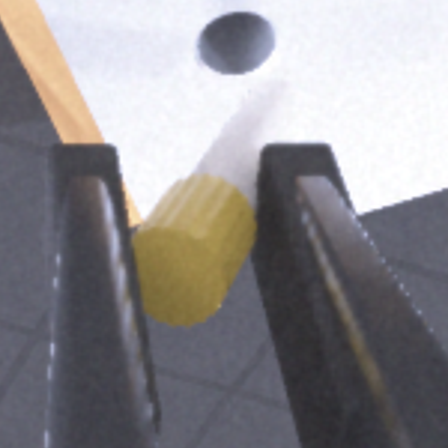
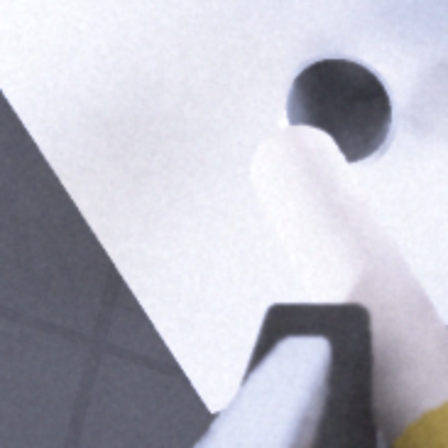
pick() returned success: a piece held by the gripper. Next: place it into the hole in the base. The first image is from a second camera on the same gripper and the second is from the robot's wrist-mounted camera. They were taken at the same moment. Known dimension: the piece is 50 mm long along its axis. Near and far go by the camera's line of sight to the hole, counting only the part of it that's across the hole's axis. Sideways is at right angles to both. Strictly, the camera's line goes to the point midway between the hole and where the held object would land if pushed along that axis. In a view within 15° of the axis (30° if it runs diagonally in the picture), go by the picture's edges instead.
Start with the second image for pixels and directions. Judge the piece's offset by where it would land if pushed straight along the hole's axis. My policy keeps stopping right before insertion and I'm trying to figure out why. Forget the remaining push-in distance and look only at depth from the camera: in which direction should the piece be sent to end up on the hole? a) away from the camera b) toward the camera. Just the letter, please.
b
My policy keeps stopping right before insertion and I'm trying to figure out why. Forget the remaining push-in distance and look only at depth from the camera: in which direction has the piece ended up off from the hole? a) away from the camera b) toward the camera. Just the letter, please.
a
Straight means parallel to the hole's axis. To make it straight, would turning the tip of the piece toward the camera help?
No
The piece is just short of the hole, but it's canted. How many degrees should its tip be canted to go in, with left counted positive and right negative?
-30°
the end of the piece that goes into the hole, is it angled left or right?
left
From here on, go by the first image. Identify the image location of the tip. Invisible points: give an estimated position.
(278, 107)
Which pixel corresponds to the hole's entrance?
(238, 47)
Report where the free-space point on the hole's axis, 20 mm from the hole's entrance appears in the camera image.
(267, 141)
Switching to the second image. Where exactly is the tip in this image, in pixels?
(292, 161)
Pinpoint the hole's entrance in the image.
(338, 114)
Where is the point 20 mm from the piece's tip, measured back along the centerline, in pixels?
(371, 302)
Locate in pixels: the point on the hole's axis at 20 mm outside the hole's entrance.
(313, 188)
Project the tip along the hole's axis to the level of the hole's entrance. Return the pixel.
(310, 115)
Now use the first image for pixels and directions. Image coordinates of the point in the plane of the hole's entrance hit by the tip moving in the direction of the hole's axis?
(258, 46)
